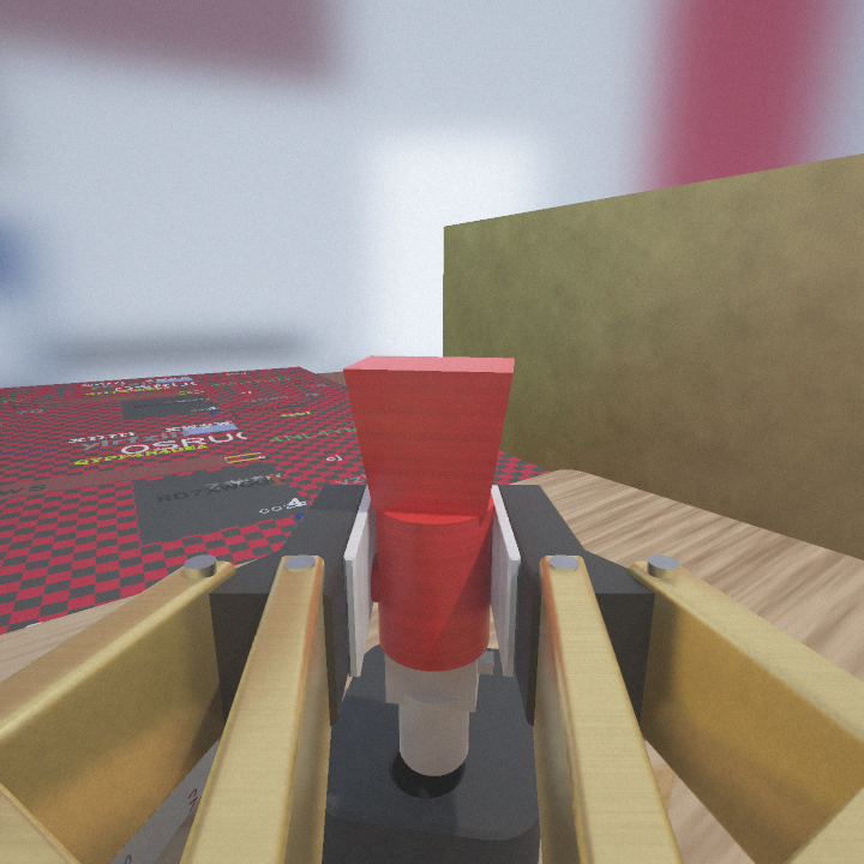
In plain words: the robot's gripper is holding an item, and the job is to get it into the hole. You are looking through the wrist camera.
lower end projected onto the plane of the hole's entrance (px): (433, 771)
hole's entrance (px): (427, 764)
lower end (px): (434, 748)
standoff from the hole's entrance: 7 mm
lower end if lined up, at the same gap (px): (426, 741)
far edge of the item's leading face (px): (433, 723)
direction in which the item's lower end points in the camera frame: [0.00, 0.97, 0.26]
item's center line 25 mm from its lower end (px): (434, 657)
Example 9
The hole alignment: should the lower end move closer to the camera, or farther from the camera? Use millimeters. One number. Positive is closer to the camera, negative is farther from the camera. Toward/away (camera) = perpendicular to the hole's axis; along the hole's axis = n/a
-2
